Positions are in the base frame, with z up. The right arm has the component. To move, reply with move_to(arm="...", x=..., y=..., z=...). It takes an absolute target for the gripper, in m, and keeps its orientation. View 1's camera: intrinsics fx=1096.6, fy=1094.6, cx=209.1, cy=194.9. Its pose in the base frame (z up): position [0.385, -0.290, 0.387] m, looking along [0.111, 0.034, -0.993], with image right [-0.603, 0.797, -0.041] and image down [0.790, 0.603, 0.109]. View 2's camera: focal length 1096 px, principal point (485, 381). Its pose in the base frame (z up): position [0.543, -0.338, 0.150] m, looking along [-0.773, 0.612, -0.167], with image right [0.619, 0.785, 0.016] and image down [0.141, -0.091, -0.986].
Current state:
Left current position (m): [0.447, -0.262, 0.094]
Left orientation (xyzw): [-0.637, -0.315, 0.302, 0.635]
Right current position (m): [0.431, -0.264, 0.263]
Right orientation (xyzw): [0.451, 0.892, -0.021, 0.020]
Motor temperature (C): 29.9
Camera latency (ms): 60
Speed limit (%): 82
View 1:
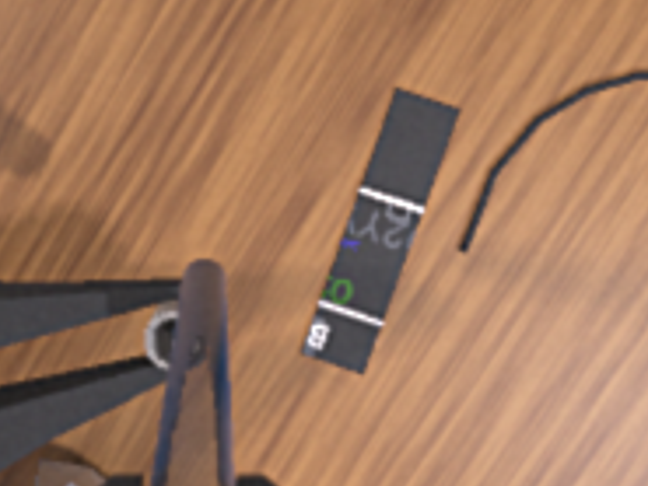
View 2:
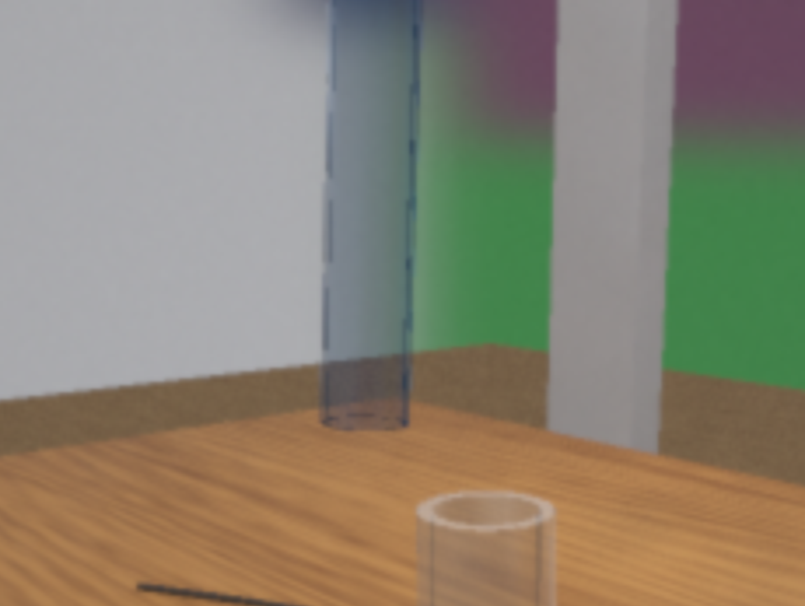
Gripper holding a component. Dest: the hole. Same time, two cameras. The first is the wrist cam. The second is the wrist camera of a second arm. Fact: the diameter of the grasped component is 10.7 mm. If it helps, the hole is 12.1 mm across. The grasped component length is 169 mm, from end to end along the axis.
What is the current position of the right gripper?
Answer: [0.431, -0.264, 0.263]
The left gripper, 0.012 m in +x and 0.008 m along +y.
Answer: move_to(arm="left", x=0.459, y=-0.254, z=0.094)
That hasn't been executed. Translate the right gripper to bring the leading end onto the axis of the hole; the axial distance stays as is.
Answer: move_to(arm="right", x=0.449, y=-0.260, z=0.263)
